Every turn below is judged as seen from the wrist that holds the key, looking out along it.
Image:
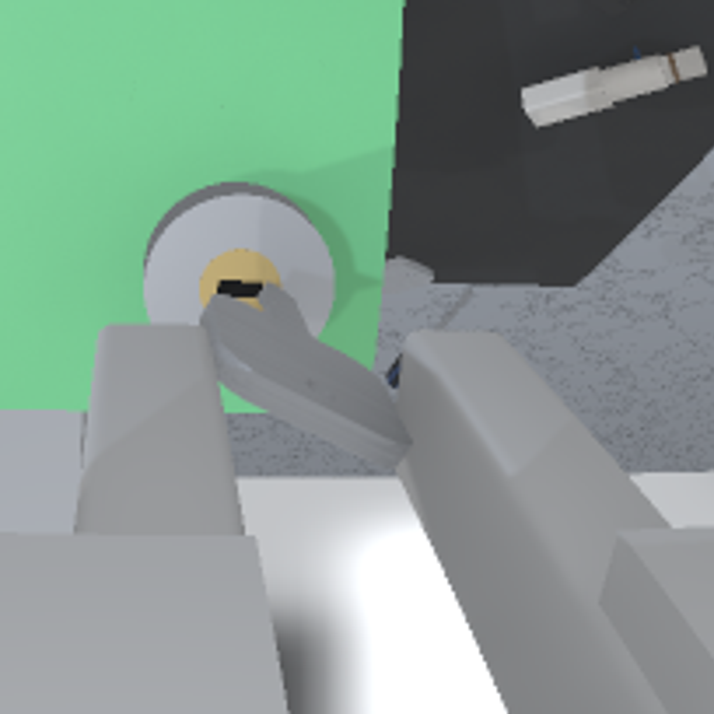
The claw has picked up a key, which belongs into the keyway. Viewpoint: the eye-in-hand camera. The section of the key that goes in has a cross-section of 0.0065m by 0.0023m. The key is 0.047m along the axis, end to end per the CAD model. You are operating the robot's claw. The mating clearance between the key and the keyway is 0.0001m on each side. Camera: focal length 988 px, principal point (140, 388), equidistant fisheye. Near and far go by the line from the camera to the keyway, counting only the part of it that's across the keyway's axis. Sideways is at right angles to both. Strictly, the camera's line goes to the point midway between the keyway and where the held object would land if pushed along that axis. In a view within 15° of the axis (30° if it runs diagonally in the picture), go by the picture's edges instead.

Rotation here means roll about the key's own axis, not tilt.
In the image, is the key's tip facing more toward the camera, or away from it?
away
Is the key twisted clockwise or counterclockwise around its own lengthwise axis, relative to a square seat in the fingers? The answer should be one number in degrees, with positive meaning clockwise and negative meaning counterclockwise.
26
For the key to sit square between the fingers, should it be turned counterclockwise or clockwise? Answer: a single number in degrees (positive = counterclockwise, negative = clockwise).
26
